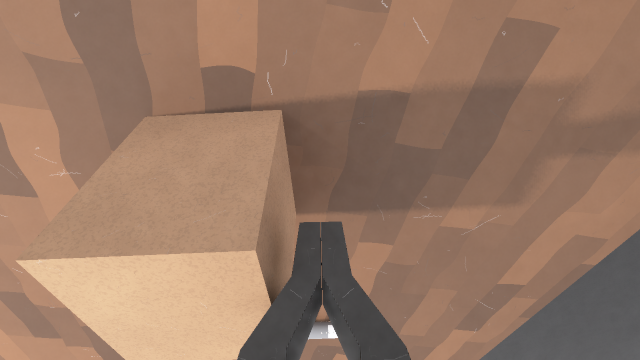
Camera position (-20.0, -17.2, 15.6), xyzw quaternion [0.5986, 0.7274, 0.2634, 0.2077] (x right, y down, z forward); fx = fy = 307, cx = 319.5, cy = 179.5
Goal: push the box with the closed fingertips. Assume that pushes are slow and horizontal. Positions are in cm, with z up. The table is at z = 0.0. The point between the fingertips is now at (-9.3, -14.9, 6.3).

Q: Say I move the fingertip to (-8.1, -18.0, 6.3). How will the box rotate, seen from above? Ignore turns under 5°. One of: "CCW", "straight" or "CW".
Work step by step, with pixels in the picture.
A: The push goes from (320, 237) to (250, 246).
In the picture, it goes mostly left.
The center of mass is at (210, 228). Projected to the push's height, it's at (201, 252).
The push's line passes through the center of mass.
Pushing left, through the center of mass, slides it with almost no turn.
Answer: straight

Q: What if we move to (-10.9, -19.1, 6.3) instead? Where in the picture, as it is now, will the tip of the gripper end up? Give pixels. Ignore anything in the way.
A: (225, 200)

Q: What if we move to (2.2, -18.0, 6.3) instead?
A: (241, 341)

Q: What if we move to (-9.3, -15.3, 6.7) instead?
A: (311, 242)

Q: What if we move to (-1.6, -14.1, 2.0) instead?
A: (309, 260)

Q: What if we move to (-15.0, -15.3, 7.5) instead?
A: (342, 148)

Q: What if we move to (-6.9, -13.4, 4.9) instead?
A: (338, 248)
